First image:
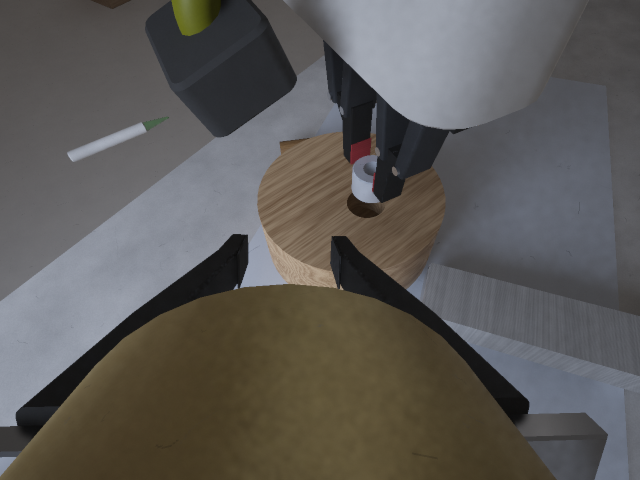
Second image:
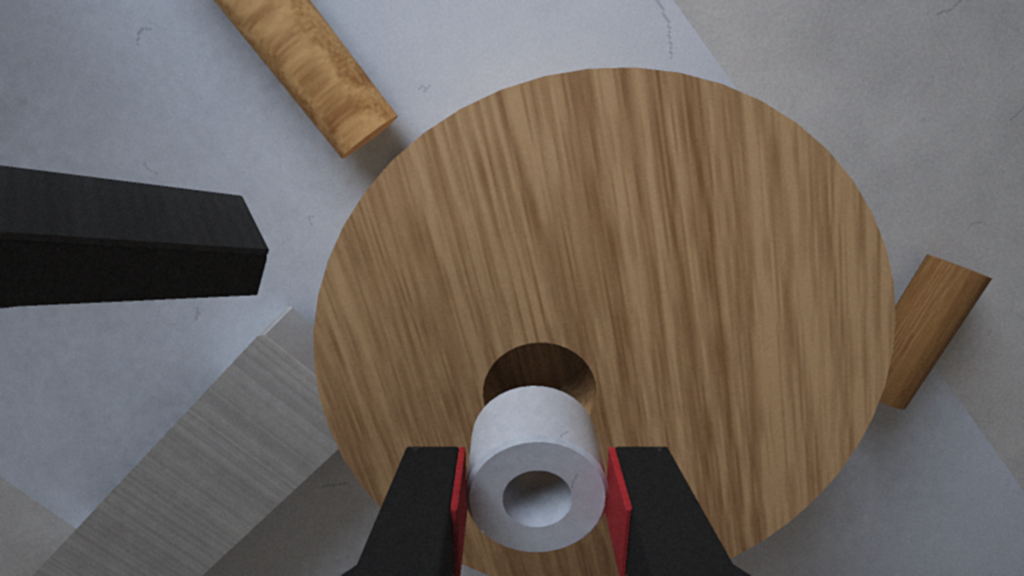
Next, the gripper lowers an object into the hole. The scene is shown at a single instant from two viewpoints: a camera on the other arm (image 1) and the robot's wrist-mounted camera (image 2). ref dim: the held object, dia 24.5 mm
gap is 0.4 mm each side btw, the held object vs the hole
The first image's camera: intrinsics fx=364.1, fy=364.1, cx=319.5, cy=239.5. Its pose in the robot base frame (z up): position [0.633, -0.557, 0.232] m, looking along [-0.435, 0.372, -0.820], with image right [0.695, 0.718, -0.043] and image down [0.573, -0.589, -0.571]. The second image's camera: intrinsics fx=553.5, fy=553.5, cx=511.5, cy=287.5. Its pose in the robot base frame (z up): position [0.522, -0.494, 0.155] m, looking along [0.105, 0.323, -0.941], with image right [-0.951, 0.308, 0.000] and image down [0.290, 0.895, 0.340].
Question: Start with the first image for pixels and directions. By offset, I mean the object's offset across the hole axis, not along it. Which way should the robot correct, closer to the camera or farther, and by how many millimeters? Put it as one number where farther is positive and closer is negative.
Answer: +0.6 mm
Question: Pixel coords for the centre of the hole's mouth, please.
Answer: x=366, y=202
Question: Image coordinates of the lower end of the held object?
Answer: x=371, y=188
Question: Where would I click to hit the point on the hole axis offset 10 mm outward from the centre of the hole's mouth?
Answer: x=367, y=192
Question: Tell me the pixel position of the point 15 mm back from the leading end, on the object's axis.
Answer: x=373, y=170
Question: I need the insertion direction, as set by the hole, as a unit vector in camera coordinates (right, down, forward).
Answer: [0.04, 0.57, 0.82]
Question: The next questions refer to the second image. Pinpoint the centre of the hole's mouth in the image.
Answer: x=539, y=394
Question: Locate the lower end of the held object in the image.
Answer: x=533, y=440
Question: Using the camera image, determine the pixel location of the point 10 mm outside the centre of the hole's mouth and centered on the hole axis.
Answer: x=541, y=419
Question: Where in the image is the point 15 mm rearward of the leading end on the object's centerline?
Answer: x=536, y=492
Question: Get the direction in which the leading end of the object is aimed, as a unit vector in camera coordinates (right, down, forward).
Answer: [0.00, -0.34, 0.94]
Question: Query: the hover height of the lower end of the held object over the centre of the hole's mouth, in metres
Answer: 0.0150 m
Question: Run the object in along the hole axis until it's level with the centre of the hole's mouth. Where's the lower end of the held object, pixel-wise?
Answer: x=531, y=400
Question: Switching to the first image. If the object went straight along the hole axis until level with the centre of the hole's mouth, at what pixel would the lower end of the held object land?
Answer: x=369, y=203
